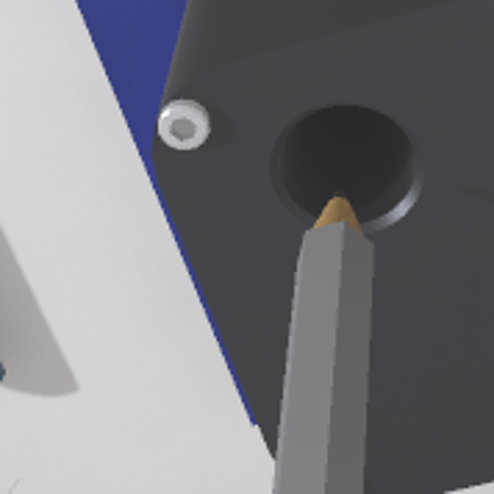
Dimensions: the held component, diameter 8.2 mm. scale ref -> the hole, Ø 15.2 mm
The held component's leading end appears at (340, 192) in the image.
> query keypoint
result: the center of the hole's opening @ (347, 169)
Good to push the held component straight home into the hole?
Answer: Yes. It's lined up and straight, so push it straight in.
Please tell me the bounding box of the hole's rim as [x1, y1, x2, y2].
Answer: [278, 109, 415, 228]
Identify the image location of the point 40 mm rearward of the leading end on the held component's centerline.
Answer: (322, 423)
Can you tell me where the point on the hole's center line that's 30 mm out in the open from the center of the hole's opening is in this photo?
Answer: (336, 324)
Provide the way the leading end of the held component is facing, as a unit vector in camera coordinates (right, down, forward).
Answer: [0.01, -0.45, 0.89]
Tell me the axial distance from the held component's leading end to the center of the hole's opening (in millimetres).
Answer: 7 mm
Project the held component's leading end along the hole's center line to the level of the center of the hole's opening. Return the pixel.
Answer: (342, 160)
